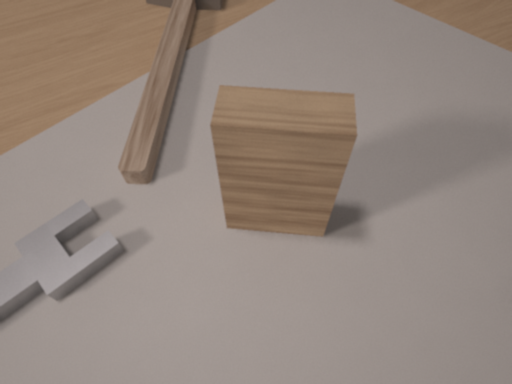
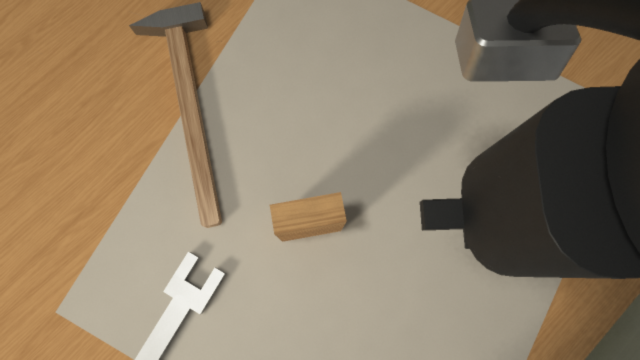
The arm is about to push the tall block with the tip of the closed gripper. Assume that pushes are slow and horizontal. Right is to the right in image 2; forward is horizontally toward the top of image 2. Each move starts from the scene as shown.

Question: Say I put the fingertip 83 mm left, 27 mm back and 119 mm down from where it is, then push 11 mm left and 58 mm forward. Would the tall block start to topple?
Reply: Yes

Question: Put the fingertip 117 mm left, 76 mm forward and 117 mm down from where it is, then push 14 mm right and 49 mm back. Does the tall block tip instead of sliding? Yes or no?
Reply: Yes

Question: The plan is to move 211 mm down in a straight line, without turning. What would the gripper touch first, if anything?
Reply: The table

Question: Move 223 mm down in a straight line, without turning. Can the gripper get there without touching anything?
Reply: No.
